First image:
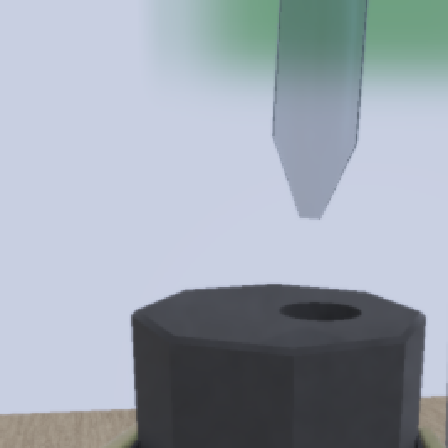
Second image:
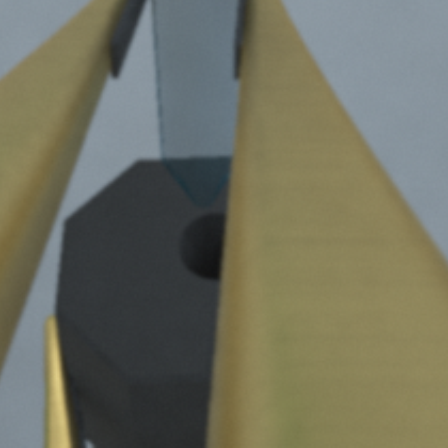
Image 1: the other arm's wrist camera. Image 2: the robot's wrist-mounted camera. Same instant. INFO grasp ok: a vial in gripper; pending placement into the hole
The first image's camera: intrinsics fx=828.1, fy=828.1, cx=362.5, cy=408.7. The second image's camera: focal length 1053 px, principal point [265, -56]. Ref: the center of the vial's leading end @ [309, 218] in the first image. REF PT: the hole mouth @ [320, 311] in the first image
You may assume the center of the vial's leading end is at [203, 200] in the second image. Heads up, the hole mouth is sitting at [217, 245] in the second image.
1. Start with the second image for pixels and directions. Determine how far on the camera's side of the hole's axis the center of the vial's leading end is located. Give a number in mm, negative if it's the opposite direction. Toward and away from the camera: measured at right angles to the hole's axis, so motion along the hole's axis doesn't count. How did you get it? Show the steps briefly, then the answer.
The second image: leading end at [203, 200], hole at [217, 245]
The first image: leading end at [309, 218], hole at [320, 311]
Let g be the gap along the axis, d the offset away from the second image's camera, and s the offset to the right in the second image
s ≈ -2.2 mm
In the second image it looks 8.0 mm out along the axis: 0.53 g + 0.85 d + 0.01 s = 8.0
In the first image it looks 15.5 mm out along the axis: 0.98 g + 0.21 d - 0.05 s = 15.5
Solving: g = 15.8 mm, d = -0.4 mm
So: 0.4
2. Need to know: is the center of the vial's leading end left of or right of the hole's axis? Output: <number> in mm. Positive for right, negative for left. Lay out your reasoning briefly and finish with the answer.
Leading end at [203, 200], hole at [217, 245]
Gap along the axis ≈ 15.8 mm
Pushed straight in, it lands at [205, 248]
Its miss has a component of 11.3 px left
Scale that way ≈ 5.24 px/mm
Offset = 11.3 / 5.24 = 2.2 mm
So: -2.2
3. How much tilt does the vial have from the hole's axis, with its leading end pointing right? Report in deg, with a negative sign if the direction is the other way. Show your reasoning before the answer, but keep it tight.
Leading end at [203, 200]
30 mm back along its center line: [199, 77]
If it were straight, that would be at [197, 93]
The difference has a component of 2.9 px right
At about 6.14 px/mm, that's 2.9 / 6.14 = 0.5 mm
Its tail end leans asin(0.5 / 30) = 1° that way, so its leading end points left
So: -1
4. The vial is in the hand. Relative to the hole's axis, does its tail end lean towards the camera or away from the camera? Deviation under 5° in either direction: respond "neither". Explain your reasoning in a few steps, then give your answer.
Leading end at [203, 200]
30 mm back along its center line: [199, 77]
If it were straight, that would be at [197, 93]
The difference has a component of 16.6 px away from the camera
At about 4.71 px/mm, that's 16.6 / 4.71 = 3.5 mm
Its tail end leans asin(3.5 / 30) = 7° that way, so its leading end points towards the camera
So: away
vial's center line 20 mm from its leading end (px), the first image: [317, 93]
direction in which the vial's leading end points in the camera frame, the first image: [-0.08, 0.97, 0.22]
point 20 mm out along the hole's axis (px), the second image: [214, 184]
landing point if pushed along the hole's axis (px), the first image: [308, 310]
